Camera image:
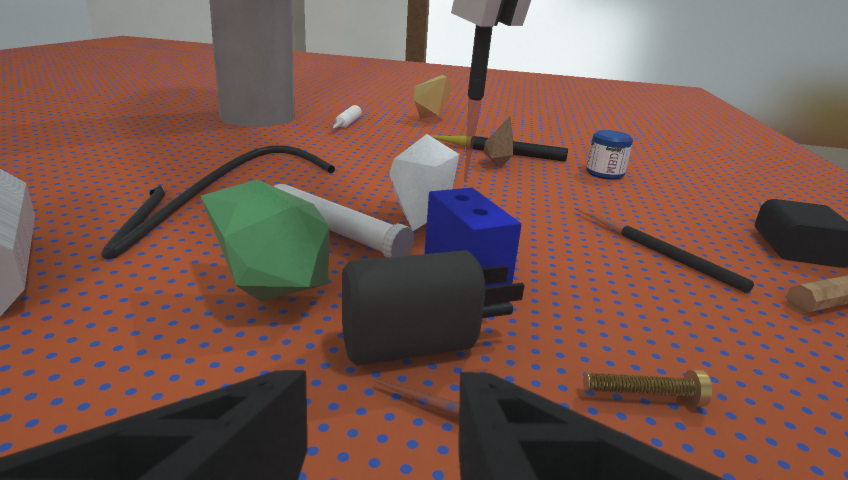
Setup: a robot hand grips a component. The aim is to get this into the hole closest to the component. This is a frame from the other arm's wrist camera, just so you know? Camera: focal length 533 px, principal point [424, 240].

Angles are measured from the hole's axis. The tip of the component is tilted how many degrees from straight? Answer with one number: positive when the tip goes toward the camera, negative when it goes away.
-3°
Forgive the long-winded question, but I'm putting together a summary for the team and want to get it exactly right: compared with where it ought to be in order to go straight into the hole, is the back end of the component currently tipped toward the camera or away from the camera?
Toward
